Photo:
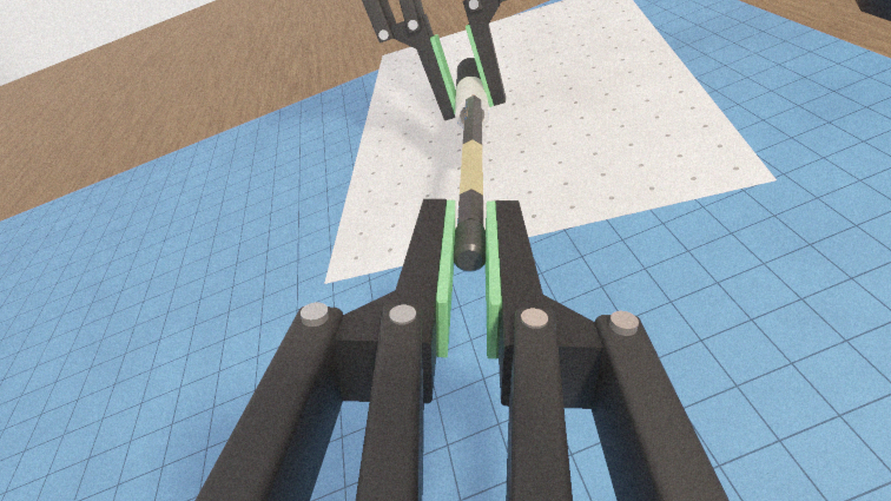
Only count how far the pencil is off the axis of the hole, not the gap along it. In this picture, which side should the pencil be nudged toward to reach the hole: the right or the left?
It should be nudged toward the left.
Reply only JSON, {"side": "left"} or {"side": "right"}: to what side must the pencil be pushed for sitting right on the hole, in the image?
{"side": "left"}
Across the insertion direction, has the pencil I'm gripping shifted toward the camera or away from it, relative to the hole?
It has shifted toward the camera.
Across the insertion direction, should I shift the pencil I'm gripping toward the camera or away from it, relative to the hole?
I should shift it away from the camera.
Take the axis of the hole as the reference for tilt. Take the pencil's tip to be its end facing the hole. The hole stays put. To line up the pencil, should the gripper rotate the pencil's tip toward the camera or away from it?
Rotate the tip 4° toward the camera.
